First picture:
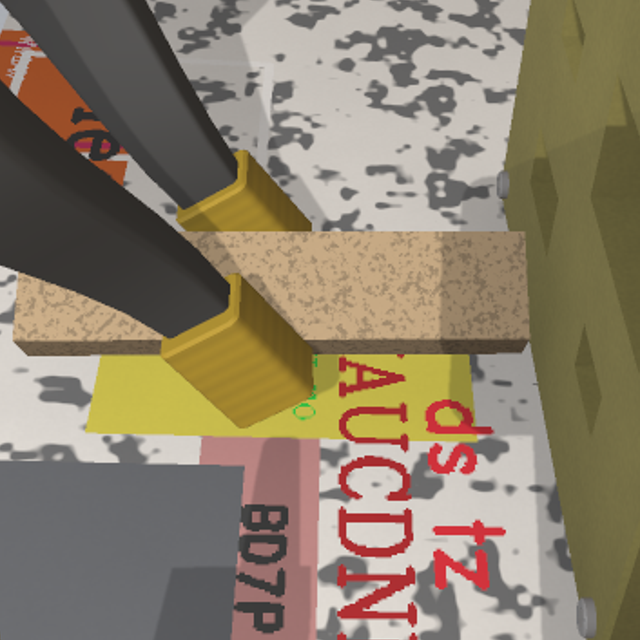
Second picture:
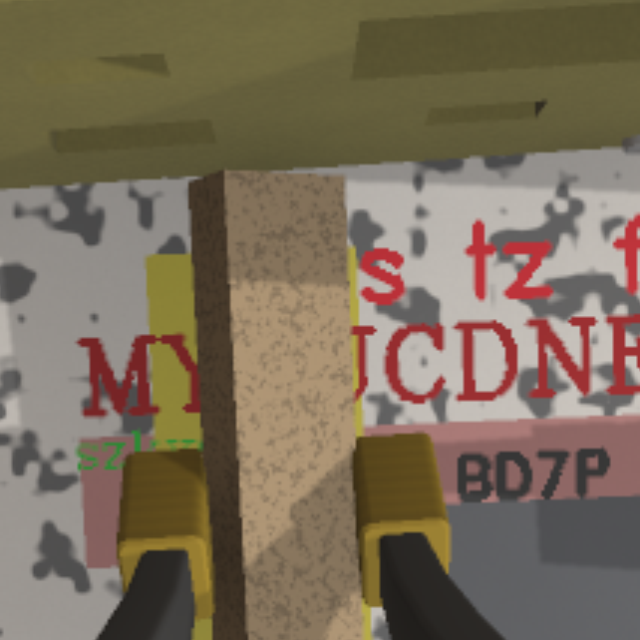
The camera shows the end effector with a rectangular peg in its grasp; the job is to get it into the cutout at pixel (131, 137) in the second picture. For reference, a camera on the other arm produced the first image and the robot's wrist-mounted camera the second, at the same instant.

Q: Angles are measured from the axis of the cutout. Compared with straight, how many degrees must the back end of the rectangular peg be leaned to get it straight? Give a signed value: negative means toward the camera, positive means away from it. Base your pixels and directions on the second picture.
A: -3°

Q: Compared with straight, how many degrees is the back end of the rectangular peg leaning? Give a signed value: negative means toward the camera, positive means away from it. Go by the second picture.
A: +3°

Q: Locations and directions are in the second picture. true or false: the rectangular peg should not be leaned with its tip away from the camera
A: false

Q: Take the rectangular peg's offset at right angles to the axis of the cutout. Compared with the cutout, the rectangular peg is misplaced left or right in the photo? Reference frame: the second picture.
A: Right

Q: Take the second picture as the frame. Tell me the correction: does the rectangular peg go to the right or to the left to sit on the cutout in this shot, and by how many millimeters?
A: To the left, 16 millimeters

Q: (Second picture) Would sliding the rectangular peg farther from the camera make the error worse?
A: Yes
